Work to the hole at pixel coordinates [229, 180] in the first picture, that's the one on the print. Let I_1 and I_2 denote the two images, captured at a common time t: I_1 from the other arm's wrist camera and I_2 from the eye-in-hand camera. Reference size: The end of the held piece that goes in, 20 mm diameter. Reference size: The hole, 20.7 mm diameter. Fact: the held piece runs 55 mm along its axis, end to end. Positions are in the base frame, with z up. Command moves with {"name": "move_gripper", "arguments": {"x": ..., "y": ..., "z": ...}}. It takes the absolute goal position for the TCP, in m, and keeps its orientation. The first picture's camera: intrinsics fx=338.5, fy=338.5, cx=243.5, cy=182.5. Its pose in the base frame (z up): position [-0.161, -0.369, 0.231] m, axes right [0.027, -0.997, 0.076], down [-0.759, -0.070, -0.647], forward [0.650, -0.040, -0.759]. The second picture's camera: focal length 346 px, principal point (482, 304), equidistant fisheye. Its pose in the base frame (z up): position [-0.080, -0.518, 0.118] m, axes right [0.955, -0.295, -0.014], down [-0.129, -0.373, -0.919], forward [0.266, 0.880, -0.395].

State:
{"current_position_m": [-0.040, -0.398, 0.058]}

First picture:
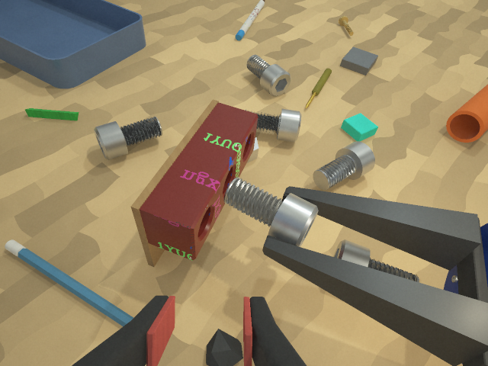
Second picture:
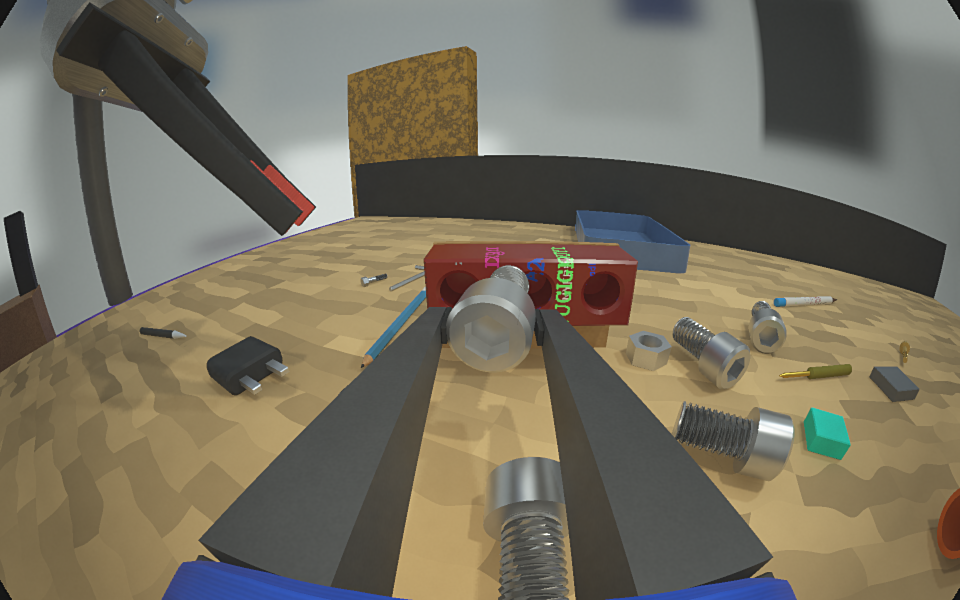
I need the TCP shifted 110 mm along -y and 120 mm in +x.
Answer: {"name": "move_gripper", "arguments": {"x": 0.080, "y": -0.508, "z": 0.058}}
